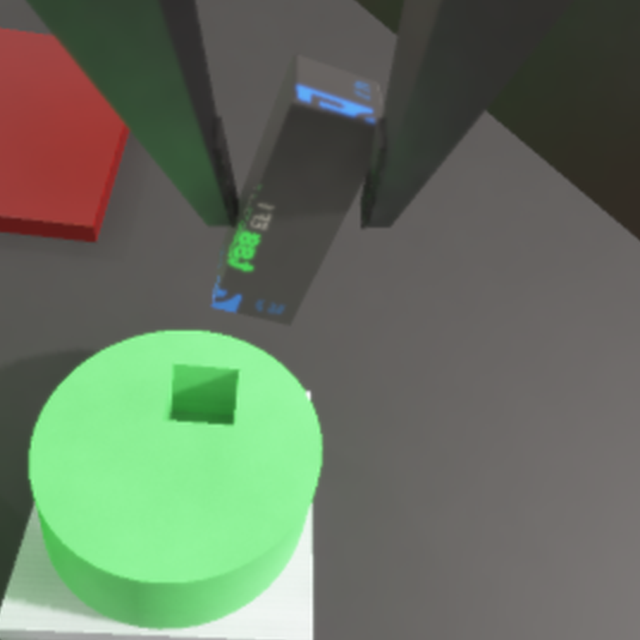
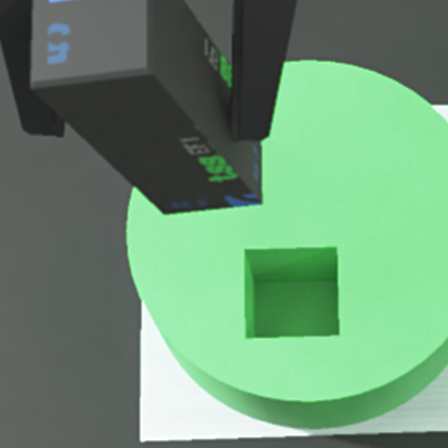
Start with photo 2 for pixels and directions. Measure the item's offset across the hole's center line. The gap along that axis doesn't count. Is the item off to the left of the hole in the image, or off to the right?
It's off to the left.
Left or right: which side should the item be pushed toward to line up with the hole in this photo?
right
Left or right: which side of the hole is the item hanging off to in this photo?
left
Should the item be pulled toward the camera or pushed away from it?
pulled
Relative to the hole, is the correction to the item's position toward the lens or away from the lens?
Toward the lens
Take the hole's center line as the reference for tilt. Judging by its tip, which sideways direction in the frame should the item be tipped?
Left
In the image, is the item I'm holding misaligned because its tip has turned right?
Yes
